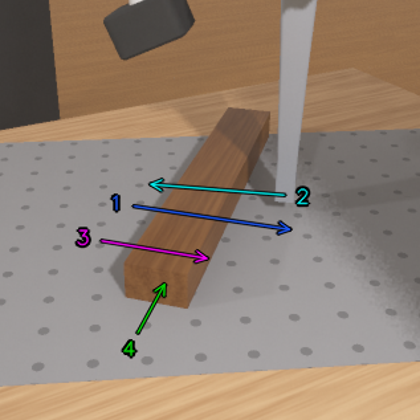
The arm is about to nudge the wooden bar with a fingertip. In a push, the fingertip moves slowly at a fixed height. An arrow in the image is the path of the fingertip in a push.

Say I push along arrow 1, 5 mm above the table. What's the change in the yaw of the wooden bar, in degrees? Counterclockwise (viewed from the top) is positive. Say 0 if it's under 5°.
37
